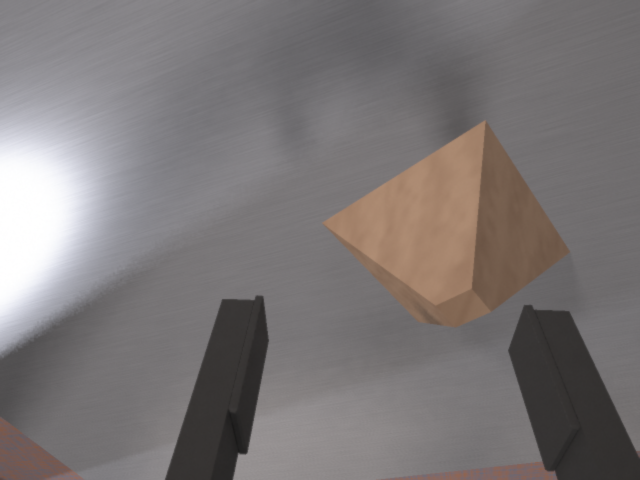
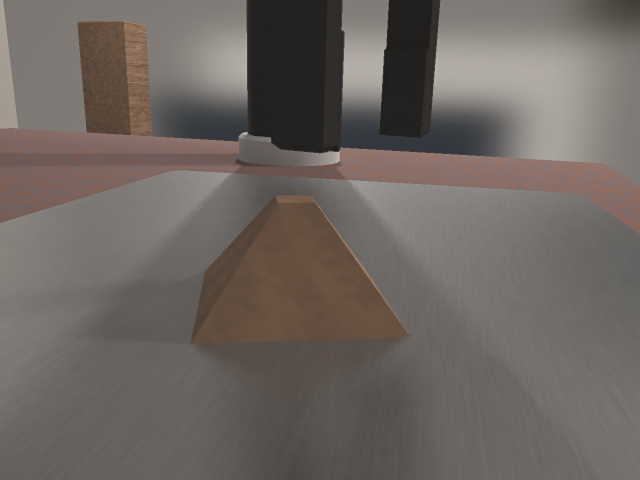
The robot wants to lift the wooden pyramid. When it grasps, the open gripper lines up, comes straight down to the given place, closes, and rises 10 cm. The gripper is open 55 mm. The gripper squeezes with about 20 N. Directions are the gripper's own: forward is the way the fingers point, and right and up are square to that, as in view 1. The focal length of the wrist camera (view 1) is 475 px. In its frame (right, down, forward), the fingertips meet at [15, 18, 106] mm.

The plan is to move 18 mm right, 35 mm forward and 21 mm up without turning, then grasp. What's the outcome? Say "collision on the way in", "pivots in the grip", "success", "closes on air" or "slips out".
slips out

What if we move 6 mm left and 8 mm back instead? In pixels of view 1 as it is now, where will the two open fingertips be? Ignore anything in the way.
[233, 346] and [496, 357]

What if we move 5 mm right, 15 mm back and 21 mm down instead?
[285, 430] and [531, 443]
